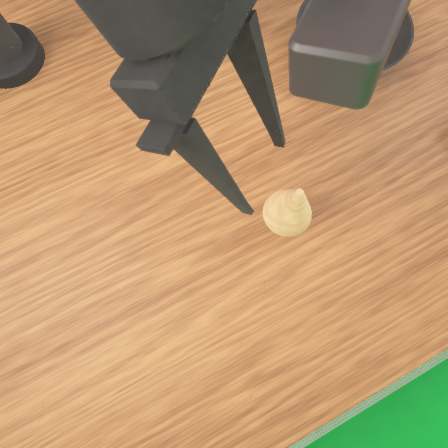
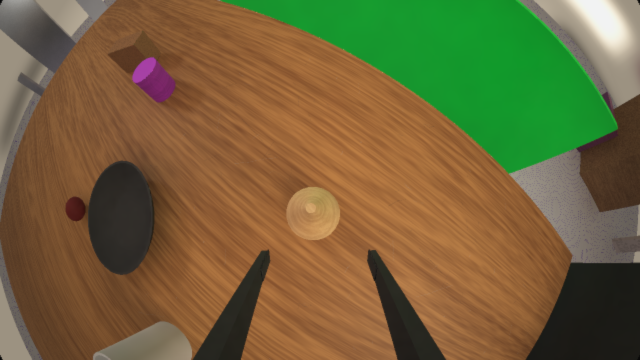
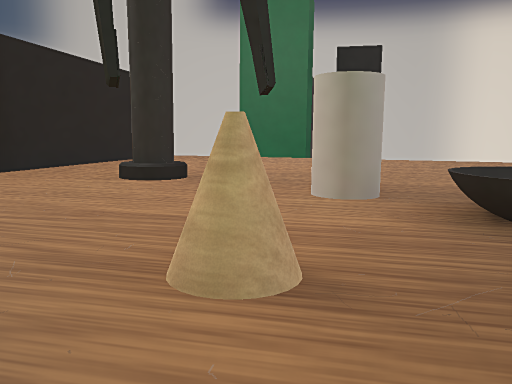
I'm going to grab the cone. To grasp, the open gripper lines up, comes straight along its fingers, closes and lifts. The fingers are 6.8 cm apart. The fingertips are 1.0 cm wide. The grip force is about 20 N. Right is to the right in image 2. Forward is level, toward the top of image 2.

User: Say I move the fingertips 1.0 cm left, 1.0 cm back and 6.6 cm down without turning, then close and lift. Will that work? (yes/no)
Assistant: no

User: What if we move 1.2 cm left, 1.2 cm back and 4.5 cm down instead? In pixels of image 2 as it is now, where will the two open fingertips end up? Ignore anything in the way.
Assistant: (267, 262) and (344, 263)

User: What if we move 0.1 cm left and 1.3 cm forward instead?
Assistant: (268, 237) and (366, 237)

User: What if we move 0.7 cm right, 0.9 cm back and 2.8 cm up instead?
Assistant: (271, 276) and (389, 274)

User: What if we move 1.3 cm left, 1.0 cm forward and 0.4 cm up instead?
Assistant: (250, 240) and (350, 241)

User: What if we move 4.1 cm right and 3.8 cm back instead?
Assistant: (328, 308) and (419, 300)

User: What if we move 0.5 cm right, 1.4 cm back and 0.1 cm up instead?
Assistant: (277, 274) and (375, 273)

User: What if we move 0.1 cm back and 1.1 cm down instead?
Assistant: (272, 254) and (364, 254)
